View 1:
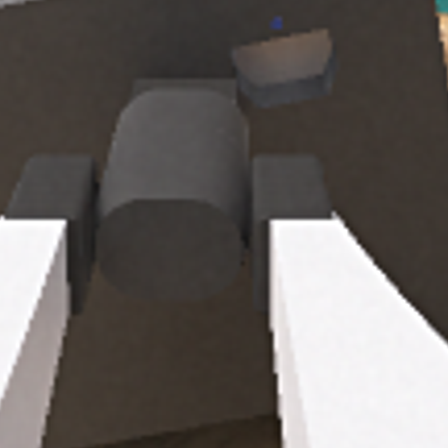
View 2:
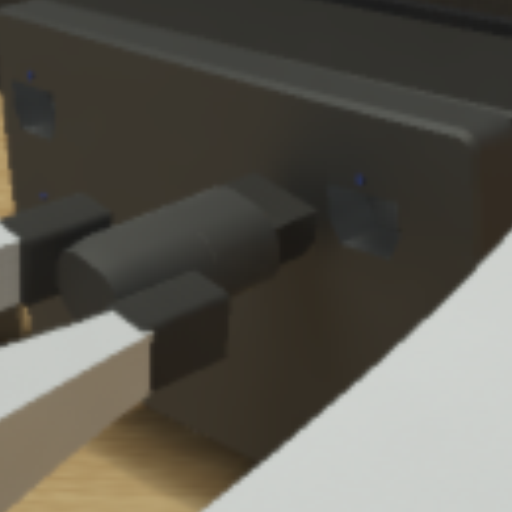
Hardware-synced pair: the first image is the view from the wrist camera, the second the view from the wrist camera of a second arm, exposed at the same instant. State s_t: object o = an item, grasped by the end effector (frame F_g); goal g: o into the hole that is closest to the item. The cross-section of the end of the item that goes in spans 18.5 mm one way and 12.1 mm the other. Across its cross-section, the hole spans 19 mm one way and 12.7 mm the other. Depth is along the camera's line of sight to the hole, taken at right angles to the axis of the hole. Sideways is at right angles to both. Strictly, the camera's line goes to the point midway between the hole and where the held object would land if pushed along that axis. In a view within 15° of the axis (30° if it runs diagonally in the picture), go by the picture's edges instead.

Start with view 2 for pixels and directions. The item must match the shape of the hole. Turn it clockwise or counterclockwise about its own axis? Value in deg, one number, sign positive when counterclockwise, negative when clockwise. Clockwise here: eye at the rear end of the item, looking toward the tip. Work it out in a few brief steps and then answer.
Across its tip, its midline runs from [283, 240] to [286, 190]
Matched to the hole, that would run from [287, 242] to [282, 188]
So it's rolled about 12° clockwise
=> 12

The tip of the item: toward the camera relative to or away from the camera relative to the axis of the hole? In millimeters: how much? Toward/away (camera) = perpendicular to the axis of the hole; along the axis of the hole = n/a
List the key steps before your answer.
View 2: tip at [285, 215], hole at [363, 222]
View 1: tip at [186, 109], hole at [286, 70]
Let g be the gap along the axis, d the offset away from view 2's camera, and s the offset downward in view 2
s ≈ -7.5 mm
In view 2 it looks 14.3 mm out along the axis: 0.74 g + 0.67 d + 0.01 s = 14.3
In view 1 it looks -19.5 mm across the axis (right is positive): -0.86 d + 0.52 s = -19.5
Solving: g = 3.0 mm, d = 18.1 mm
=> Away, 18.1 mm

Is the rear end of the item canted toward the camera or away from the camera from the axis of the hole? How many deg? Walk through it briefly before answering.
If it were straight, the item would be seen about 50° from end-on
It's seen about 52° from end-on
Its rear end leans 52 - 50 = 2° away from the camera, so its tip points toward the camera
=> Away, 2 degrees
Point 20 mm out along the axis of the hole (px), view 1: [293, 109]
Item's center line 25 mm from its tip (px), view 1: [178, 168]
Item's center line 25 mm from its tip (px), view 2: [193, 254]
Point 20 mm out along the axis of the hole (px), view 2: [292, 253]
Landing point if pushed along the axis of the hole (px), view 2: [294, 211]
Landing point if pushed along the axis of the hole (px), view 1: [186, 103]
